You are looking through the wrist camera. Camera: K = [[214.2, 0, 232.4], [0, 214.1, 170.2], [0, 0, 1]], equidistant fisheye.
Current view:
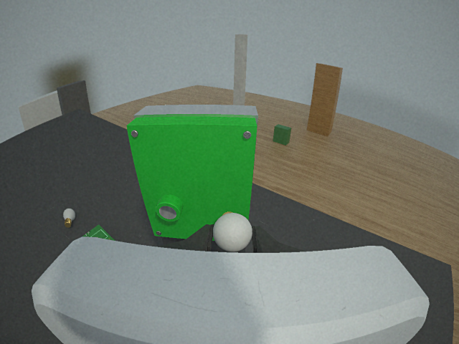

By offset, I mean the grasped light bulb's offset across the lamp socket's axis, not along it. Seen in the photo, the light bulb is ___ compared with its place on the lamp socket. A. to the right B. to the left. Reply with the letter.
A

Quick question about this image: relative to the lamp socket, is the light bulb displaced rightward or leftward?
It's displaced rightward.

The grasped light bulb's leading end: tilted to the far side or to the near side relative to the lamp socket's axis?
far side

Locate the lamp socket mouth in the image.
(167, 212)

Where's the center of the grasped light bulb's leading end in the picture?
(229, 219)

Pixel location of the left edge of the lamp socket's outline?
(159, 210)

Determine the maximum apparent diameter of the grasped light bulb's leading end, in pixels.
17

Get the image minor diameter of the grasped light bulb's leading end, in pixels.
16

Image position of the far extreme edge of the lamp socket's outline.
(167, 218)

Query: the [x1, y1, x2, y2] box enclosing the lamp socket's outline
[159, 206, 176, 219]

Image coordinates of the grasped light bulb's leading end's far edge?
(227, 227)

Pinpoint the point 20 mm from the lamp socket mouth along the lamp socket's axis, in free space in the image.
(160, 233)

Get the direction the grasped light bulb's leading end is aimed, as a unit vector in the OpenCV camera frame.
[-0.09, -0.07, 0.99]

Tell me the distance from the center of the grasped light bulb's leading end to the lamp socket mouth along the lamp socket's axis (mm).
2.8

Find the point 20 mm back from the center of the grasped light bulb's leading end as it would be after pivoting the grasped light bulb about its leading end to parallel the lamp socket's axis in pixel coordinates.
(228, 241)

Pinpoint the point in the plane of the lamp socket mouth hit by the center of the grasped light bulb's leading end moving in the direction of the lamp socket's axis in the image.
(229, 216)
